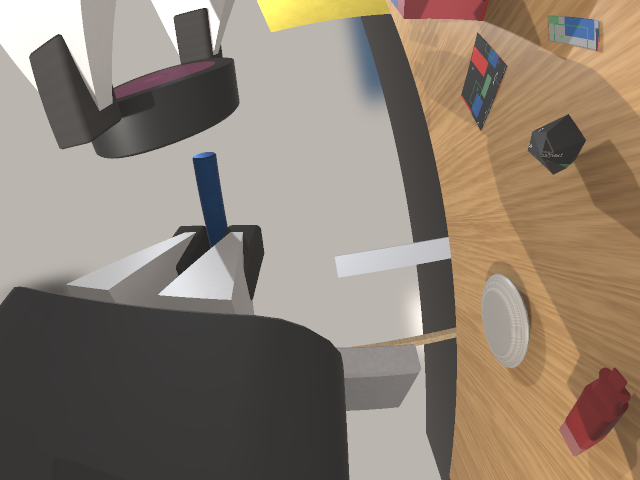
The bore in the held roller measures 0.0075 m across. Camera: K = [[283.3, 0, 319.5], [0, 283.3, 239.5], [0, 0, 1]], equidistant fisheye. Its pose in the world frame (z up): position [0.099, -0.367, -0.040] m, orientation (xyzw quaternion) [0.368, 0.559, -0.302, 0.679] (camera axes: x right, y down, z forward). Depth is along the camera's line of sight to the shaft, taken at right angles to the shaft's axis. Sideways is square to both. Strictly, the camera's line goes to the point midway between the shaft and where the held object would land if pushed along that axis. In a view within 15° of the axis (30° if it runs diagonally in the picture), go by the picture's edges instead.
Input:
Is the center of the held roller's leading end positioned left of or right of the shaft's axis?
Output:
left
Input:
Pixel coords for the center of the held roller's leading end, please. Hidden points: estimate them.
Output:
(166, 121)
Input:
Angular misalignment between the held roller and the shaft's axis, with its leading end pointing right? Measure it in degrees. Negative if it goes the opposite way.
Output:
6
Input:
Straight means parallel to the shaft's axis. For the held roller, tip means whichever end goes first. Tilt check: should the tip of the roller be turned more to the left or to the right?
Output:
left
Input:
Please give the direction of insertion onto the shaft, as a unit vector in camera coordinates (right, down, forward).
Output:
[0.00, 0.84, 0.55]
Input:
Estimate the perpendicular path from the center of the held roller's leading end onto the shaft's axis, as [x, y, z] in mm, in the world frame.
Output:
[2.1, 0.6, -10.4]
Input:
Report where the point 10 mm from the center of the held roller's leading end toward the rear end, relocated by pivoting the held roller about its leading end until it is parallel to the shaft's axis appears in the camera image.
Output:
(161, 86)
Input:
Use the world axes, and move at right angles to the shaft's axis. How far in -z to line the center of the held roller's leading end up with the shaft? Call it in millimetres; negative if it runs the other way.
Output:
10.4
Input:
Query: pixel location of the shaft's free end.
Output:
(204, 154)
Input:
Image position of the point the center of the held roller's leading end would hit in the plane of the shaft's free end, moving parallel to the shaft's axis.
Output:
(171, 157)
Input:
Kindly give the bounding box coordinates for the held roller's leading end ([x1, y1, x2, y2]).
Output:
[96, 96, 239, 160]
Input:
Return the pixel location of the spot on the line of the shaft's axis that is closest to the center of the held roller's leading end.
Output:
(199, 116)
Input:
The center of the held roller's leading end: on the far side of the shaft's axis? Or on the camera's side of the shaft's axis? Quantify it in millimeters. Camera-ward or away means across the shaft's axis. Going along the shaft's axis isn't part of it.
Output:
5.3 mm to the far side
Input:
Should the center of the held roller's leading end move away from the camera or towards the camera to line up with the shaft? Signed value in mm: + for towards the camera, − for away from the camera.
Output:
5.3
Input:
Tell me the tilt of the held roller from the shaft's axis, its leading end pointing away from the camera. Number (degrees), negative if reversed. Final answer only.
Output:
10
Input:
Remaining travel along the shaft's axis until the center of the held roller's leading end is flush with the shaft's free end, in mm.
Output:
10.7 mm
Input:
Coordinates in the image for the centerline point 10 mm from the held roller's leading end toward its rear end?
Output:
(157, 87)
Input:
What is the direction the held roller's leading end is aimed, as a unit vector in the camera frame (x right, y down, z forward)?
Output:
[0.02, 0.71, 0.70]
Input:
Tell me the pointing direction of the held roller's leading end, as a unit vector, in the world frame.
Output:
[0.97, -0.20, 0.17]
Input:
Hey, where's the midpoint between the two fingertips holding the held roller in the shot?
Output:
(159, 89)
